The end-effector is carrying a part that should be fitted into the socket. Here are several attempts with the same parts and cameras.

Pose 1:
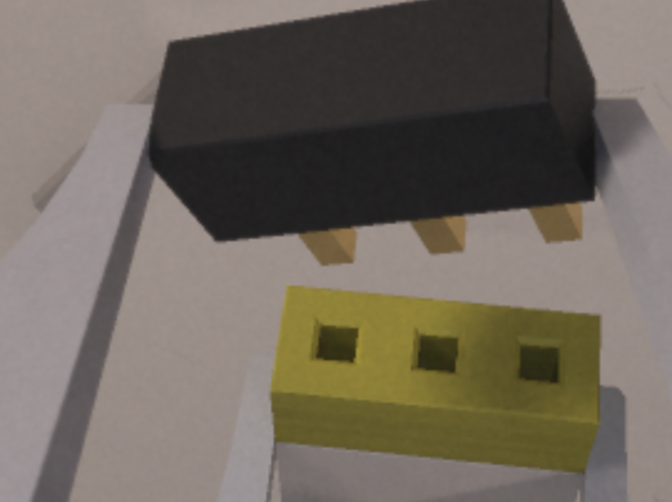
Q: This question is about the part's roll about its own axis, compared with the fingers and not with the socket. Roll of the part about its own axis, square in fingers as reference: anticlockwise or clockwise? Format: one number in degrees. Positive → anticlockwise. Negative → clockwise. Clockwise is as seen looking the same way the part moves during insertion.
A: -7
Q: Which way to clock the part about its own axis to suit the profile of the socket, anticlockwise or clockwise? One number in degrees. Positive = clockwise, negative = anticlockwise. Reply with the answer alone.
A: 0
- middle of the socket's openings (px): (438, 350)
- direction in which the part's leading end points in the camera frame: [0.36, 0.57, 0.74]

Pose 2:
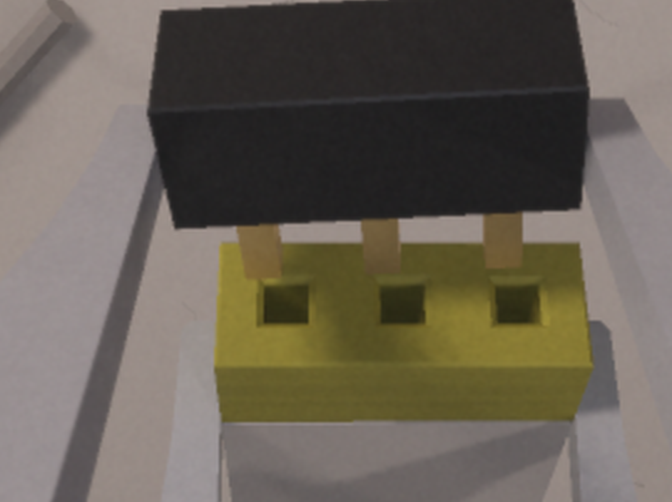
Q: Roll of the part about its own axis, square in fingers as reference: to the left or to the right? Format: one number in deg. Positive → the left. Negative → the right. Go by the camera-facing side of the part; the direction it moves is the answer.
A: 0
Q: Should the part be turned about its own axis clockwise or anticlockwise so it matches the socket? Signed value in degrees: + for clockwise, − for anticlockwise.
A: 0
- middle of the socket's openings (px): (402, 301)
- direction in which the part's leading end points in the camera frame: [0.06, 0.71, 0.71]

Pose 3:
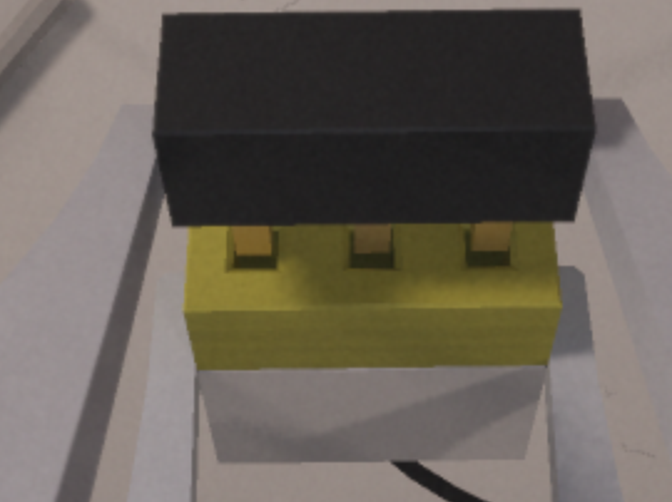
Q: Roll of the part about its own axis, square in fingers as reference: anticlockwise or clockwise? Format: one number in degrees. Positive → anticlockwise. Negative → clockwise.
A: 0
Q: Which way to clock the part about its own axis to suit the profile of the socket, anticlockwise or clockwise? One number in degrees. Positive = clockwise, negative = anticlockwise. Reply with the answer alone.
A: 0
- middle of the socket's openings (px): (371, 245)
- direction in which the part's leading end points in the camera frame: [0.00, 0.57, 0.82]

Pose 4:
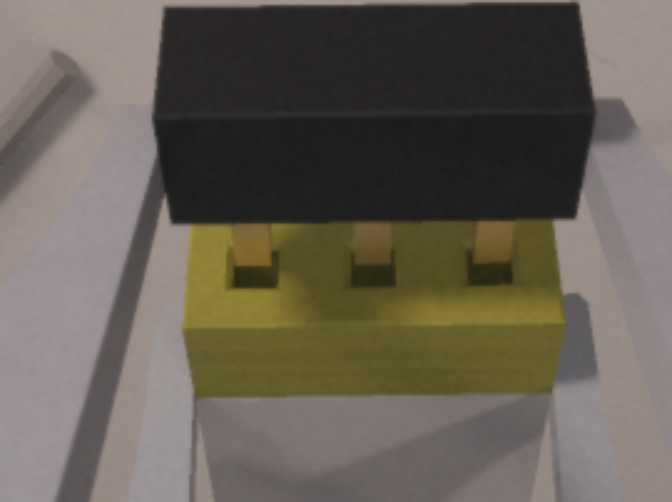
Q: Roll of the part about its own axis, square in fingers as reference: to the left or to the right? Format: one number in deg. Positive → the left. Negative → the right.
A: 0
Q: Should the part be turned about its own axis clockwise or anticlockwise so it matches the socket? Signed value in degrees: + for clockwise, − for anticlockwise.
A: 0
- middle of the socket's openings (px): (372, 264)
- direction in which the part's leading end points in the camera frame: [0.00, 0.65, 0.76]

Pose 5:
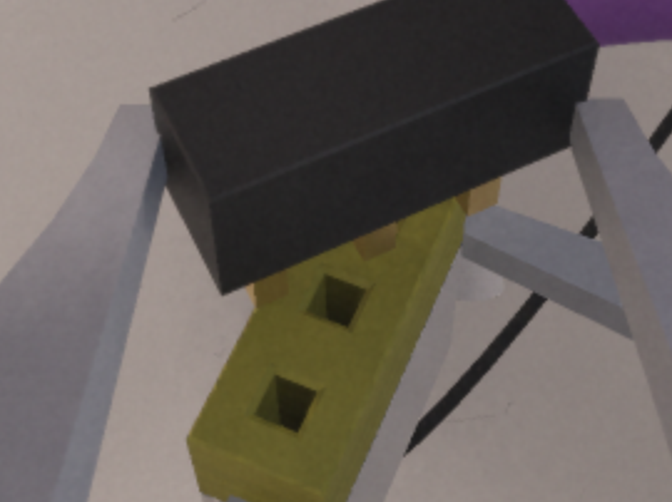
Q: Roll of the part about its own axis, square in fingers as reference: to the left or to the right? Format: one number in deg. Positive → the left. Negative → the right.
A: -26
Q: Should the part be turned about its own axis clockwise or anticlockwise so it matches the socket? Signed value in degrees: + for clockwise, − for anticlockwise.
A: -40
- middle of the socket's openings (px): (336, 297)
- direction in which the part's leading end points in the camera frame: [-0.01, 0.60, 0.80]

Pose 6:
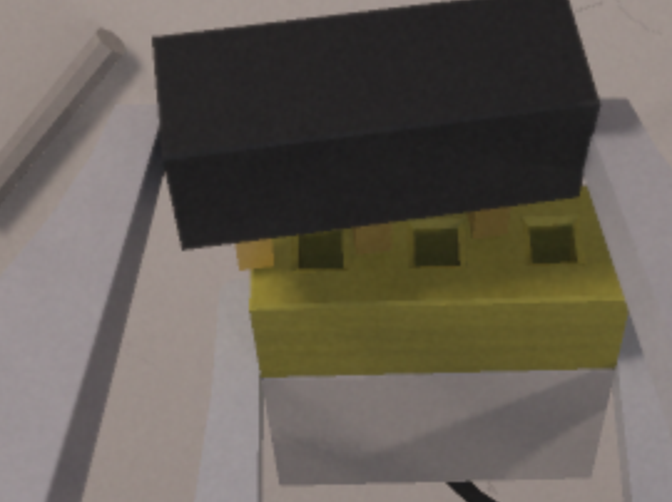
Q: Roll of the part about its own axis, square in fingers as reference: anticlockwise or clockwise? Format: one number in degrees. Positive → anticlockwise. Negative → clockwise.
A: +8
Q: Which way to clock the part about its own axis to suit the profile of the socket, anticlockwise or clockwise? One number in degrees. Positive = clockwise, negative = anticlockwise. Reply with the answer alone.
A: +8
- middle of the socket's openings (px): (436, 243)
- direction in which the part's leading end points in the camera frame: [0.00, 0.57, 0.82]

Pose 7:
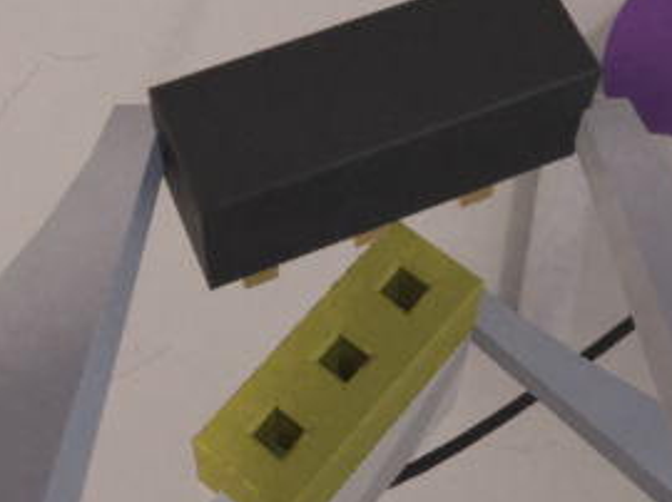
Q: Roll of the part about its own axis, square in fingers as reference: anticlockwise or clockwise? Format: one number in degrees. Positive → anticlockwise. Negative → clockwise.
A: +23
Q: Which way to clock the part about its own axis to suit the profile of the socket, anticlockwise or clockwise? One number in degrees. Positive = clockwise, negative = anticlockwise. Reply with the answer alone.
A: -28
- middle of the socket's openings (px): (343, 356)
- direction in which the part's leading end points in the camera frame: [-0.04, 0.51, 0.86]
